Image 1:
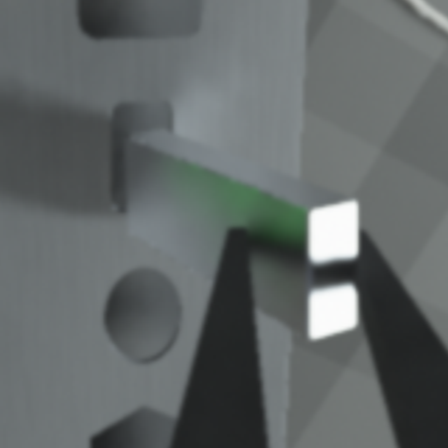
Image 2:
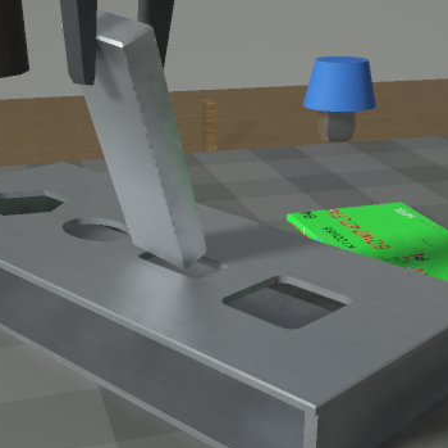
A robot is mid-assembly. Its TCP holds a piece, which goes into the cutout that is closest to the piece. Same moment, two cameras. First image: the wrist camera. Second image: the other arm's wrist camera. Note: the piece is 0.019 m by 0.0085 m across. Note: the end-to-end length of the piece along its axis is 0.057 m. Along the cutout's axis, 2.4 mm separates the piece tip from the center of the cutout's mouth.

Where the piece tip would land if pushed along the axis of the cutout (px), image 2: (170,257)
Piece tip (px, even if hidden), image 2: (170,248)
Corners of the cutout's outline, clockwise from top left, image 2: (136,255), (169,244), (229,266), (196,279)
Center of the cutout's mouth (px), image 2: (182,261)

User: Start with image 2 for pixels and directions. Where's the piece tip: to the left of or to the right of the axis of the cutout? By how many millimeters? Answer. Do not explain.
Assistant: Left, 2.8 mm

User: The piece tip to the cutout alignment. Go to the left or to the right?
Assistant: Right
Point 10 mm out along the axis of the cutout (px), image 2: (180,222)

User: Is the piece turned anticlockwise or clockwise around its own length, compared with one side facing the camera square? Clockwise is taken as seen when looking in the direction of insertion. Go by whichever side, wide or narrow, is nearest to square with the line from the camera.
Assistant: Anticlockwise
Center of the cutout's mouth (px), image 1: (141,157)
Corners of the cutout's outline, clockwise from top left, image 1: (111,103), (171,101), (171,208), (113,211)
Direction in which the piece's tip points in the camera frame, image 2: [0.14, 0.64, 0.76]
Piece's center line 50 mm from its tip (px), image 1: (303,256)

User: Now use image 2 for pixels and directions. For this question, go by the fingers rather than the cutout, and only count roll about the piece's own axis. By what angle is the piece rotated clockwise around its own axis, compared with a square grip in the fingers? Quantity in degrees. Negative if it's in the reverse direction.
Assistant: -3
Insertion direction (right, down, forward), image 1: [-0.19, -0.32, 0.93]
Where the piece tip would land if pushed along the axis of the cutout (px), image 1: (144,176)

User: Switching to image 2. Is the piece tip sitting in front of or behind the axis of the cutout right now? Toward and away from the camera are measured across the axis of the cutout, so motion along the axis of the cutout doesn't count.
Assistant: Behind

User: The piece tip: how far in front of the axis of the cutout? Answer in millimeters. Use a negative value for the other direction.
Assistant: -2.5

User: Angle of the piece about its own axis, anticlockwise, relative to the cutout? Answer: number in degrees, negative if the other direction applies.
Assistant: 0

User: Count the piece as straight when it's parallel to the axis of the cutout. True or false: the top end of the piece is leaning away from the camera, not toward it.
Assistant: False

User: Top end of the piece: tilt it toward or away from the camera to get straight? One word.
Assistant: away

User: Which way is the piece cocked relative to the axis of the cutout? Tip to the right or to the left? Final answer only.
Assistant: Right

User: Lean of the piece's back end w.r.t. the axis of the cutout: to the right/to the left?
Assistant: Left
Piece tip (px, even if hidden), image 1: (145,180)
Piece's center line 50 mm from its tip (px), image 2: (114,57)
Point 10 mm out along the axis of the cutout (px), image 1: (147,176)
